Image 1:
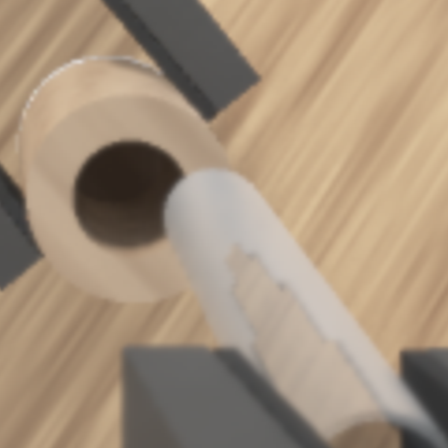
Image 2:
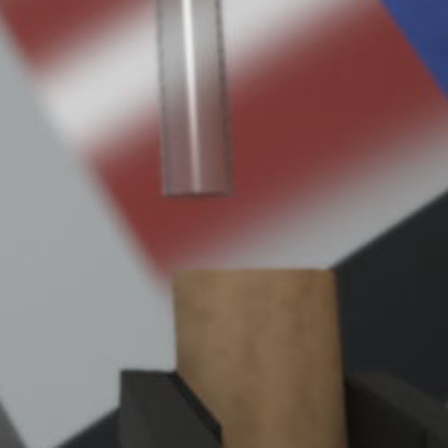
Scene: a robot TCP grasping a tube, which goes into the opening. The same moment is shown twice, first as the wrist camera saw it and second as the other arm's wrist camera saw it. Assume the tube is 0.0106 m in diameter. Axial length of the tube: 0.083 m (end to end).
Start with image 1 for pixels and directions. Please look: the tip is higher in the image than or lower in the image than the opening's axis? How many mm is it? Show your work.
Tip at (215, 219), opening at (131, 198)
Gap along the axis ≈ 11.7 mm
Pushed straight in, it lands at (201, 196)
Its miss has a component of 3.1 px toward the top of the picture
Scale that way ≈ 9.02 px/mm
Offset = 3.1 / 9.02 = 0.3 mm
So: higher, 0.3 mm
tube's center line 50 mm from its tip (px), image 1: (295, 351)
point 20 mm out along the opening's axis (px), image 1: (148, 238)
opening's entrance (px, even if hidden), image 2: (250, 270)
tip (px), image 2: (198, 195)
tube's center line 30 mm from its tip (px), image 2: (188, 12)
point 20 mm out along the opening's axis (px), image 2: (242, 138)
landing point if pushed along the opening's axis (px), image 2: (202, 271)
